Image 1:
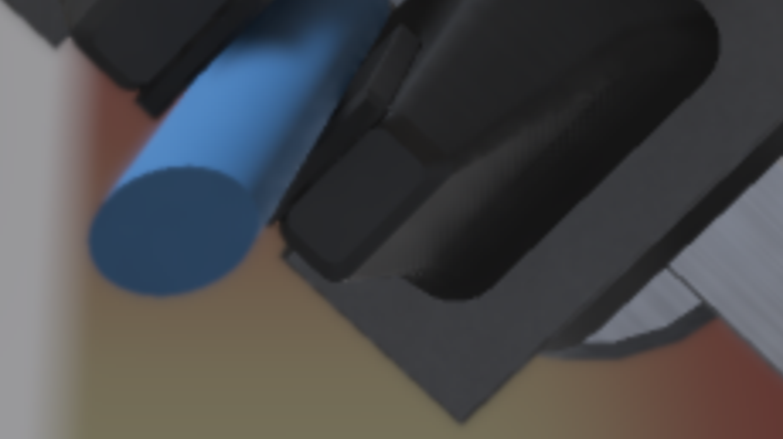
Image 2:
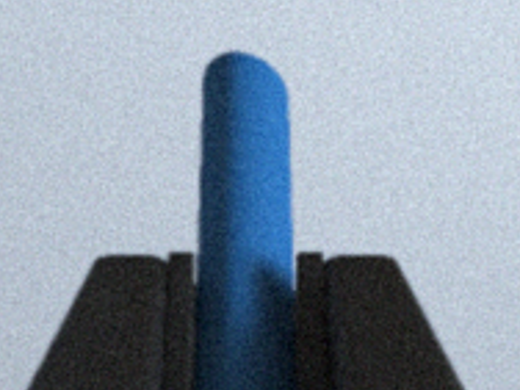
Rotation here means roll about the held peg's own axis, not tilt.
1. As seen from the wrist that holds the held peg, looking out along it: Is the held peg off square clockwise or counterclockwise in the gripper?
counterclockwise
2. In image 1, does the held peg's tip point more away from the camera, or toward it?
toward
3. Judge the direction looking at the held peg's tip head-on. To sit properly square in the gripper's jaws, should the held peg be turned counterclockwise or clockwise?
counterclockwise
